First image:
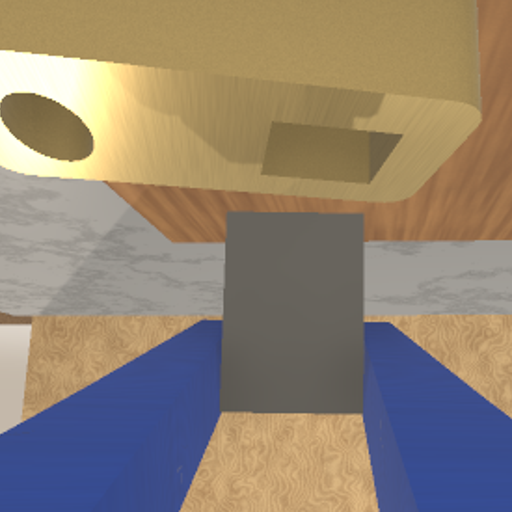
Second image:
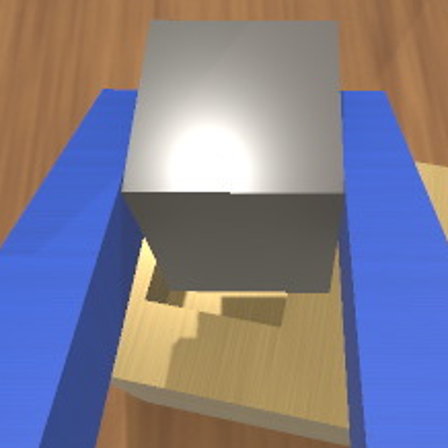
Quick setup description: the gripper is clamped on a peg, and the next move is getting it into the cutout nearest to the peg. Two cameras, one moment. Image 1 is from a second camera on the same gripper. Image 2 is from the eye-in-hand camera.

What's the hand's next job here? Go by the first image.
Swing the peg's back end 3 degrees to the near side, pivoting on its leading end. Twist it 10 degrees clockwise, as seen from its back end. Move the peg 5.3 mm right. Then guide it straight in.
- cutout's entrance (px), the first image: [326, 156]
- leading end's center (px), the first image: [297, 229]
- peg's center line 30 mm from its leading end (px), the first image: [294, 387]
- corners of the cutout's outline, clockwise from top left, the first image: [271, 121], [404, 134], [369, 184], [260, 174]
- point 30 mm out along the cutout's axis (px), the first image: [324, 305]
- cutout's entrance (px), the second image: [228, 245]
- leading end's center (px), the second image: [253, 217]
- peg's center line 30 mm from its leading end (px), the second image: [240, 117]
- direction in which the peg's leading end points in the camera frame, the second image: [0.01, 0.56, 0.83]
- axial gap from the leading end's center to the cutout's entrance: 15.3 mm
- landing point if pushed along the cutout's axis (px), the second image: [257, 247]
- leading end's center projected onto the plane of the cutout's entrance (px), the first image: [299, 155]
